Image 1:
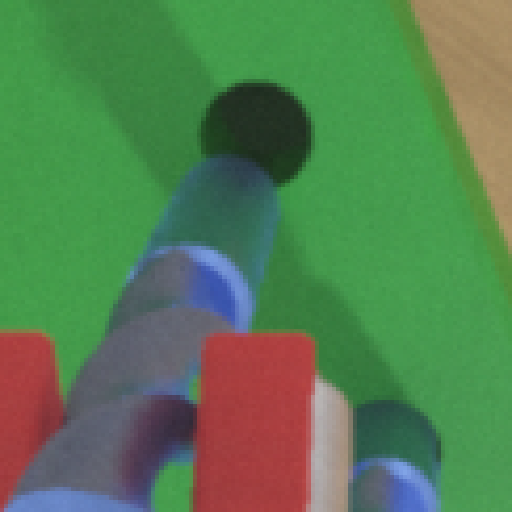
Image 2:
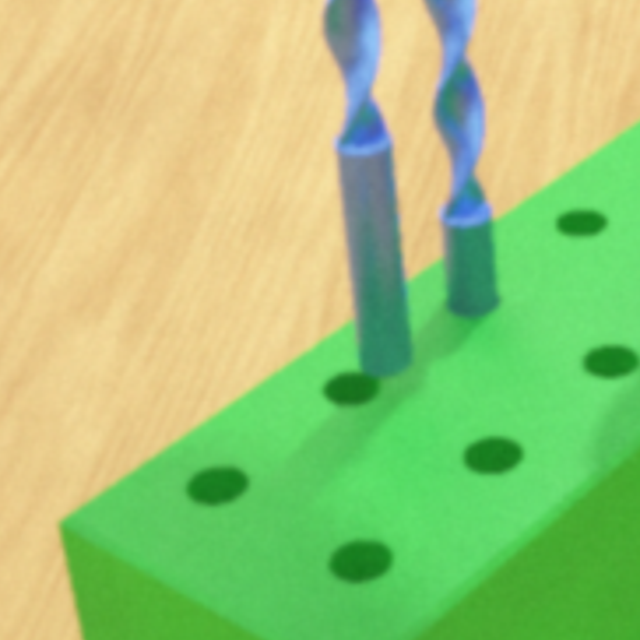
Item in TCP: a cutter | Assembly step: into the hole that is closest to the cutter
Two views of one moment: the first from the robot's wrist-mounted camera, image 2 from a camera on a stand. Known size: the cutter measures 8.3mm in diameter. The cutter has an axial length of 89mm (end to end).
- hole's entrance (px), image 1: (256, 136)
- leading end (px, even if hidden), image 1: (227, 206)
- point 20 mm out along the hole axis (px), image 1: (240, 174)
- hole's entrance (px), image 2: (352, 388)
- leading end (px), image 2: (386, 364)
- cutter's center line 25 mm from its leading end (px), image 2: (371, 224)
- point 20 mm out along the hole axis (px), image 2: (339, 279)
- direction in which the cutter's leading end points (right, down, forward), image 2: [0.01, 0.85, 0.53]
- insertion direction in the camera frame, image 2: [0.01, 0.84, 0.54]
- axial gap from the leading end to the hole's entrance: 4 mm
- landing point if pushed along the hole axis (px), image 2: (388, 384)
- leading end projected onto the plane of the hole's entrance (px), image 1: (230, 199)
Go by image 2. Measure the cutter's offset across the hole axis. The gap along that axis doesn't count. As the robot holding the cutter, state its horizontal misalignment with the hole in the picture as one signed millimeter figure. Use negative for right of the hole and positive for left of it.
-5 mm
